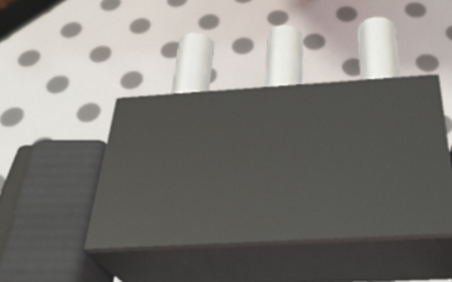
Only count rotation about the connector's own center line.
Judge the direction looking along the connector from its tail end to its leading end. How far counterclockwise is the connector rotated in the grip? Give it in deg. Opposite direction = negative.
+6.5
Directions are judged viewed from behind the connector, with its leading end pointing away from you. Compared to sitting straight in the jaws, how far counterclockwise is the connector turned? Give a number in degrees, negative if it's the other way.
+6.5
